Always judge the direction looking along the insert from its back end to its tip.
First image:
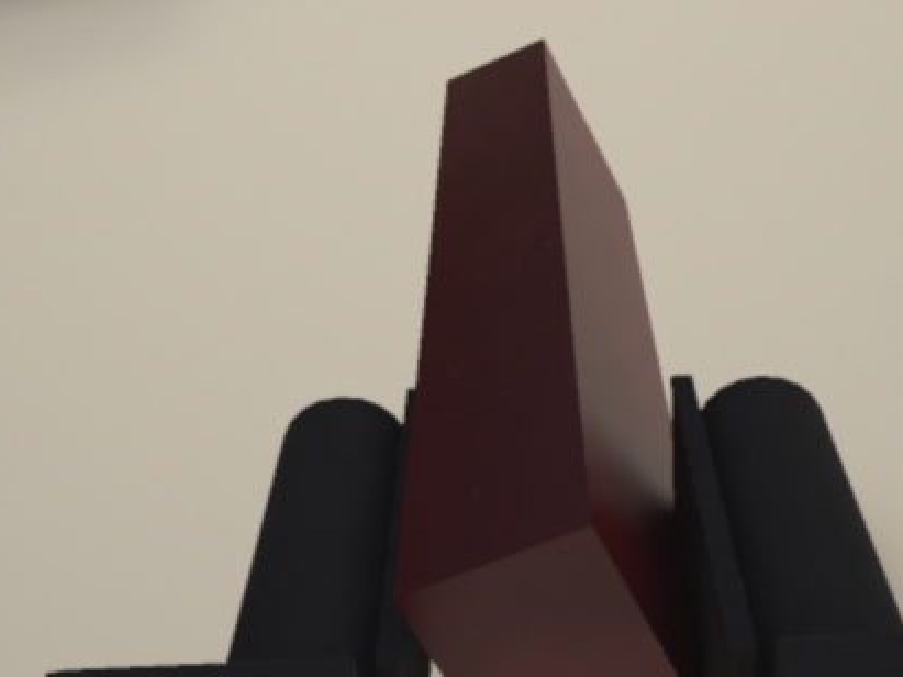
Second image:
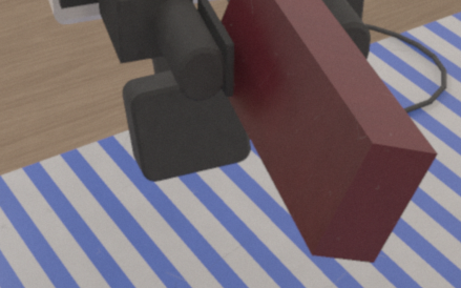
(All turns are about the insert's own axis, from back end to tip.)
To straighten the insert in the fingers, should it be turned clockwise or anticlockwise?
Clockwise
